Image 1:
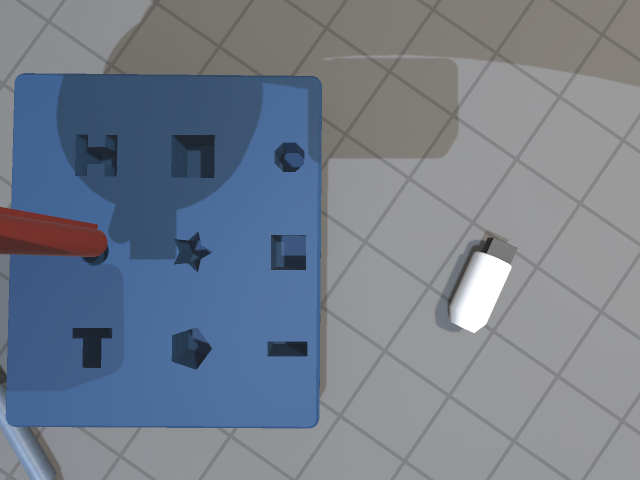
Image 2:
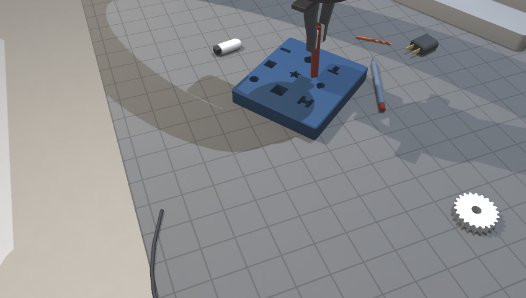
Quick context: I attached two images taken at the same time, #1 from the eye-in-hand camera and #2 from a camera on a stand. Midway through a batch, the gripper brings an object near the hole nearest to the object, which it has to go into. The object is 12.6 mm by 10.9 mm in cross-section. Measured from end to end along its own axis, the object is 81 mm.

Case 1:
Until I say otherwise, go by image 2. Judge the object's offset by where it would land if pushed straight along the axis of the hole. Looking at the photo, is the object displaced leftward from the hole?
Yes
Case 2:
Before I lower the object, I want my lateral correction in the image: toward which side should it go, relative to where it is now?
The right.
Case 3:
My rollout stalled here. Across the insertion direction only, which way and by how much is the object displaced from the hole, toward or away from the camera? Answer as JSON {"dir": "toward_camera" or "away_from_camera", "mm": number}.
{"dir": "away_from_camera", "mm": 1}
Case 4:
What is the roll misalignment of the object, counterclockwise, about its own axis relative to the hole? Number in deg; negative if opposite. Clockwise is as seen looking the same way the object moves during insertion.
0
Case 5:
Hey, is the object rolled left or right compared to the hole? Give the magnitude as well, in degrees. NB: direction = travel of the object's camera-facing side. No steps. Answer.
0°
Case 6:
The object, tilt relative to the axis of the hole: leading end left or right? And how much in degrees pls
right, 2°
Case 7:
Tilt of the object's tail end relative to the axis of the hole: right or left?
left
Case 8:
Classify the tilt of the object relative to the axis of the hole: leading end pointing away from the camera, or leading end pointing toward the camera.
away
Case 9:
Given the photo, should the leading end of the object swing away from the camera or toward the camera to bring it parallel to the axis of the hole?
toward
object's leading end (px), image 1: (93, 242)
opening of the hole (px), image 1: (94, 251)
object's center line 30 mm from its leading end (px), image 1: (29, 236)
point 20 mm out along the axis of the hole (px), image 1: (59, 252)
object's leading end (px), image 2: (314, 75)
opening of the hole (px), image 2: (320, 85)
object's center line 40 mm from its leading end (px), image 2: (315, 51)
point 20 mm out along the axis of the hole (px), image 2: (322, 73)
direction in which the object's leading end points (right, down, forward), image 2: [0.04, 0.64, 0.77]
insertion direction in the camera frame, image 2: [-0.01, 0.68, 0.74]
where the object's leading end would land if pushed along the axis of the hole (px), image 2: (313, 84)
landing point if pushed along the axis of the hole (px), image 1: (116, 242)
